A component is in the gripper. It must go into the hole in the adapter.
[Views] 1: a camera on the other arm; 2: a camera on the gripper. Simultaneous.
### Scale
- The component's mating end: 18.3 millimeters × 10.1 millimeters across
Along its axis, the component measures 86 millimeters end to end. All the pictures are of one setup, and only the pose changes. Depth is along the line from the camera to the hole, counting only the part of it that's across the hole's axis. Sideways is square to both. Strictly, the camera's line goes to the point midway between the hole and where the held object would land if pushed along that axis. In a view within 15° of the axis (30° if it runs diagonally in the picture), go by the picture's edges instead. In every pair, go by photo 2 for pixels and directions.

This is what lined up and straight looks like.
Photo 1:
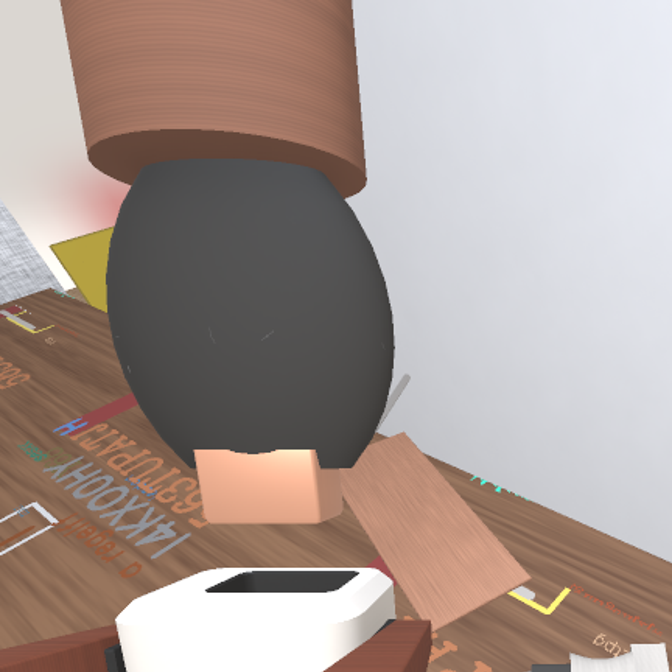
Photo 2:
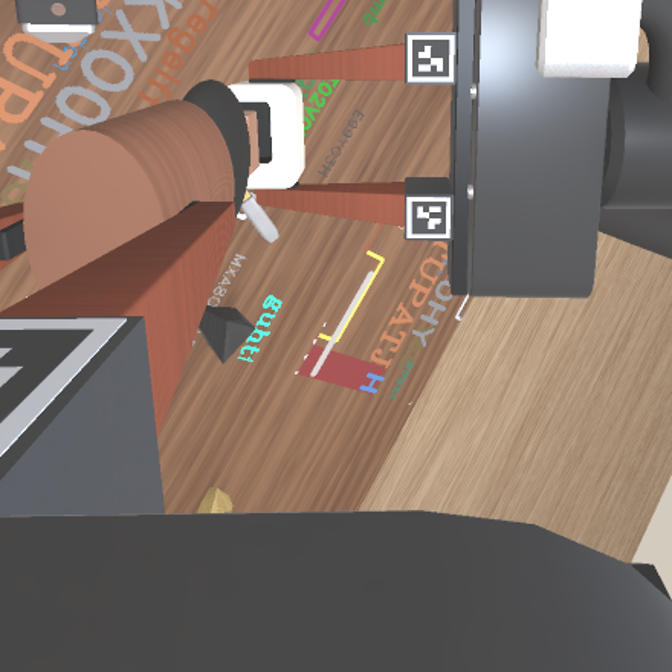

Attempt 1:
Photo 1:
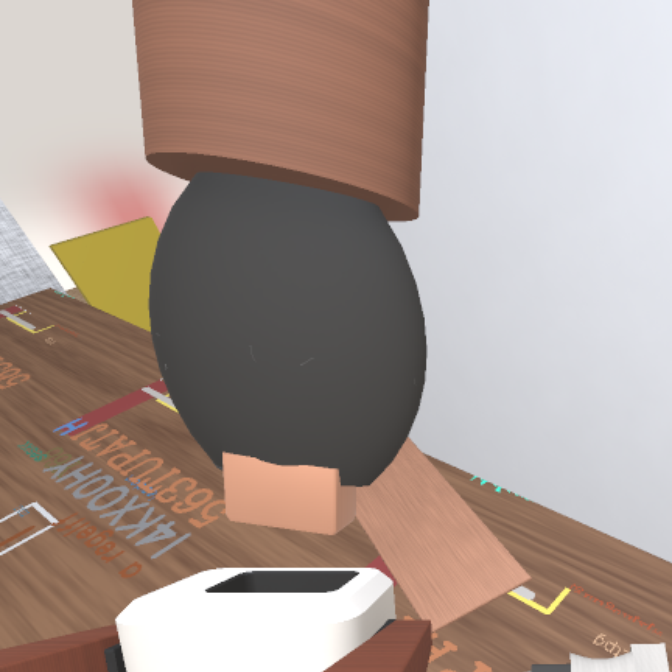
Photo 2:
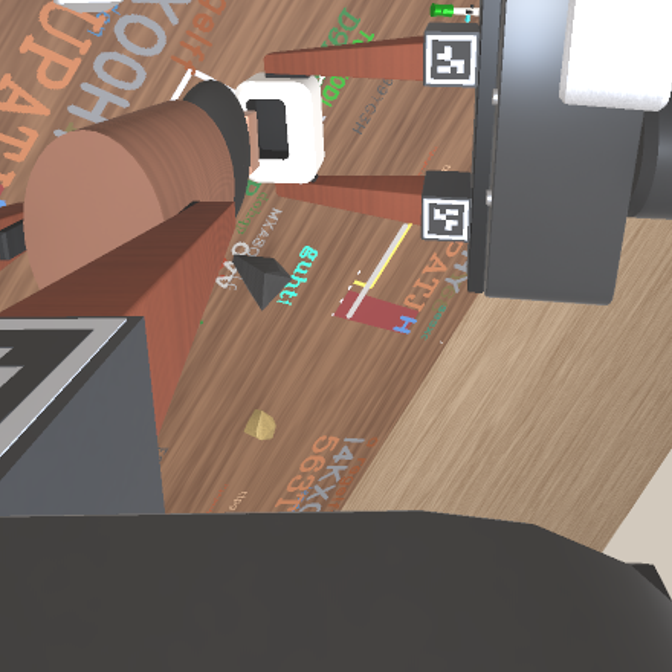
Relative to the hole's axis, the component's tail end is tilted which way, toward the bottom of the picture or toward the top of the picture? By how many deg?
8° up
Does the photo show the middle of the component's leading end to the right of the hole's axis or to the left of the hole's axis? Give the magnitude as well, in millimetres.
5.1 mm left
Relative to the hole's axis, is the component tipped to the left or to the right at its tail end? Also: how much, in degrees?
6° right
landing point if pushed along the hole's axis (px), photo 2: (253, 129)
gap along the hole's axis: 9.6 mm

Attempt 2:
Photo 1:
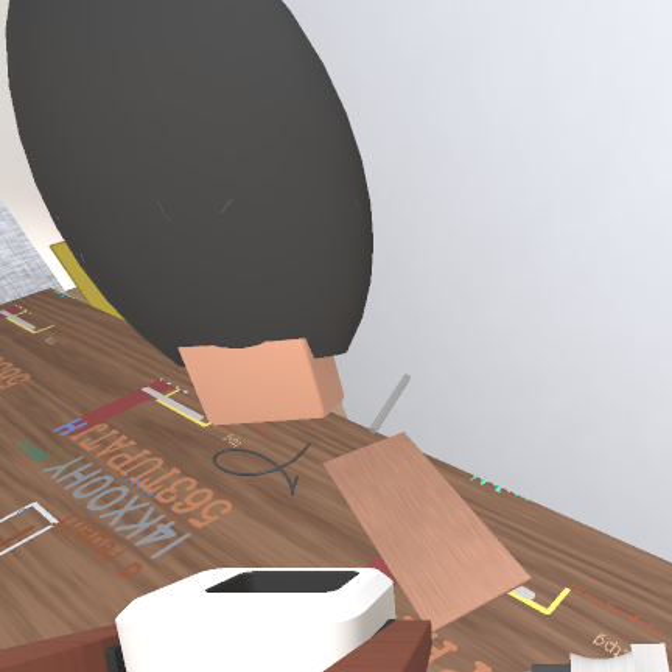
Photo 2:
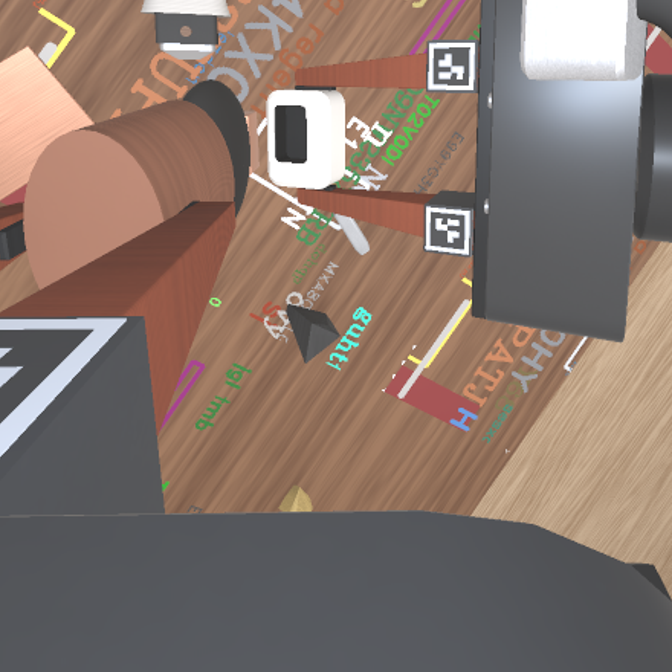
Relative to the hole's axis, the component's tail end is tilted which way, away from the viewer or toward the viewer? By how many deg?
17° toward
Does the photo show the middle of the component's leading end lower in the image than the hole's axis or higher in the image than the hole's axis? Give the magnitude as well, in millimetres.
2.0 mm higher
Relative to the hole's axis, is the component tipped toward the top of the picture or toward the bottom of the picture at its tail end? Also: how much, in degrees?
8° down
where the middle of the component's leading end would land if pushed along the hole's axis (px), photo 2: (285, 129)
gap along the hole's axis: 27.8 mm

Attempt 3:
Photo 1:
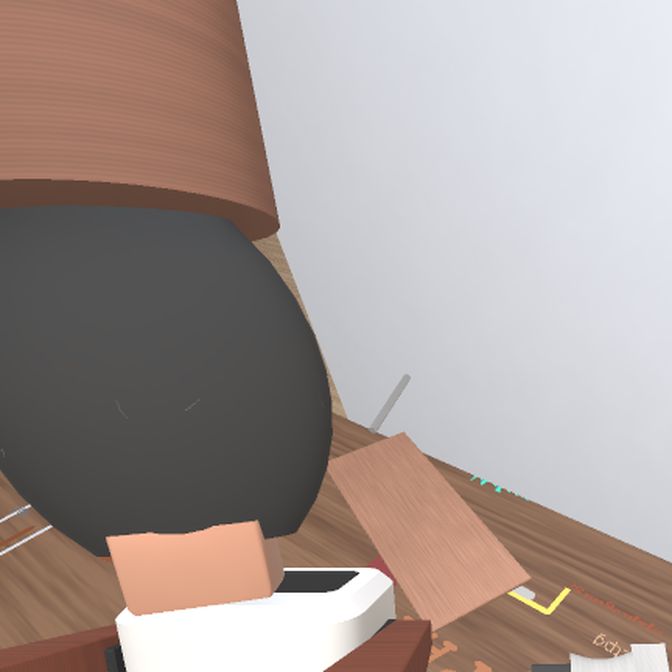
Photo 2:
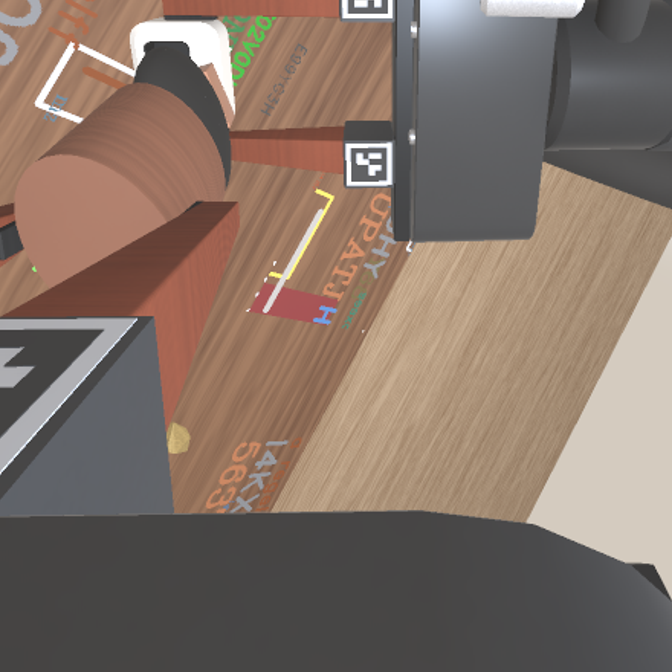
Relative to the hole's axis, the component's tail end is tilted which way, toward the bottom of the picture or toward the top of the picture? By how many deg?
4° down
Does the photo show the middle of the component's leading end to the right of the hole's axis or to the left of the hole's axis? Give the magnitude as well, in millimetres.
11.2 mm right
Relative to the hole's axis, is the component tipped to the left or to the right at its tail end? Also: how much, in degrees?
2° right
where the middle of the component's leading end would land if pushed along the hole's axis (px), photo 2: (209, 93)
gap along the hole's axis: 0.8 mm

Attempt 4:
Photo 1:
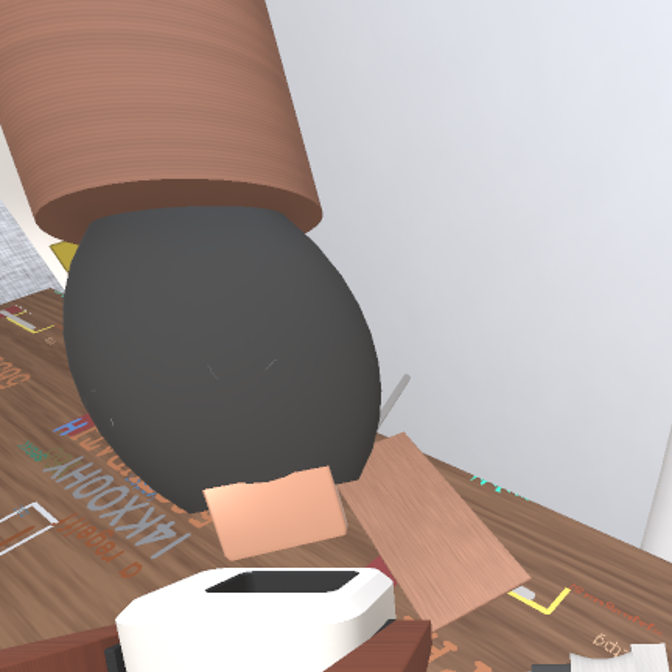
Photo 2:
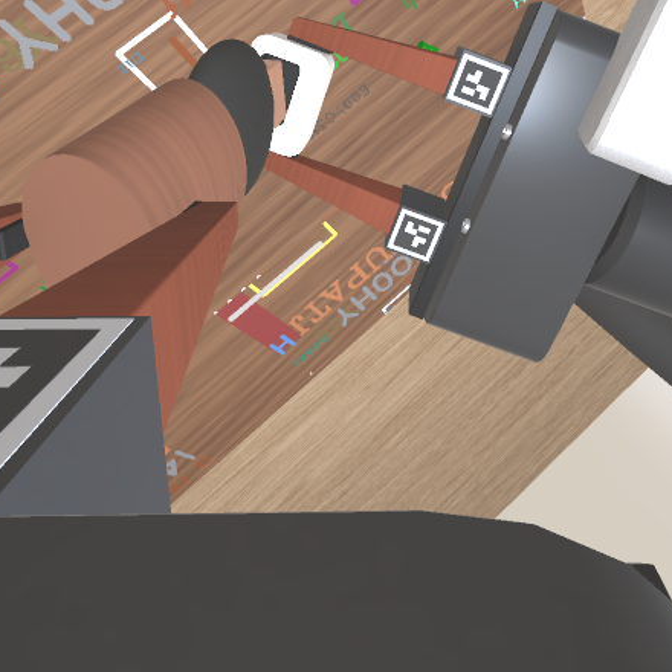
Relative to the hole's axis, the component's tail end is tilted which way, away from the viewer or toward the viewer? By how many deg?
10° away
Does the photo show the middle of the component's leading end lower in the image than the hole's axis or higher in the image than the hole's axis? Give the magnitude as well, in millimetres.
1.2 mm higher
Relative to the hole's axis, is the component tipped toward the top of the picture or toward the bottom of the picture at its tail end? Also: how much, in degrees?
6° down
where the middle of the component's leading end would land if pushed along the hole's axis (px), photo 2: (273, 84)
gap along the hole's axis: 6.4 mm
